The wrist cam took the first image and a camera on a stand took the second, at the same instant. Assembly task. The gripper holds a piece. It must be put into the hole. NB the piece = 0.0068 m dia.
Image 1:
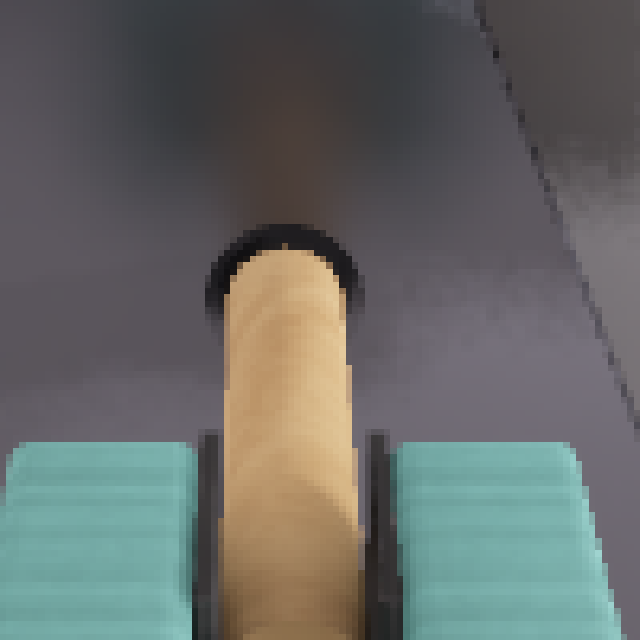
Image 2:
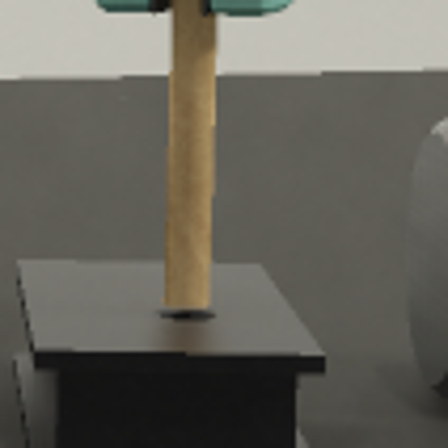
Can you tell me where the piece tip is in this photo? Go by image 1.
(285, 302)

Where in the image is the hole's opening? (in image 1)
(284, 299)

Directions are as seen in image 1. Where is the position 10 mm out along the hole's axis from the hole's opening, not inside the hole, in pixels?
(285, 353)

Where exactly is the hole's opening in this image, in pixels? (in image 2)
(185, 314)

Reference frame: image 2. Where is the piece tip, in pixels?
(186, 304)

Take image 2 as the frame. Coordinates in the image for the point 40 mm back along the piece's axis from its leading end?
(193, 43)

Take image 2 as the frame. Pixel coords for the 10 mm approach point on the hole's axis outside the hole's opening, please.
(187, 250)

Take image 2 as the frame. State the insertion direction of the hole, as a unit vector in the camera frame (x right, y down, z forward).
[0.00, 0.99, 0.15]

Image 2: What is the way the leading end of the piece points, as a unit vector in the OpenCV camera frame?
[0.00, 0.99, 0.15]

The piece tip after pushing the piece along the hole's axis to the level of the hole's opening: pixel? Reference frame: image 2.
(185, 314)

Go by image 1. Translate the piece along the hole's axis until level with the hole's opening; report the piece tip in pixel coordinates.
(284, 294)
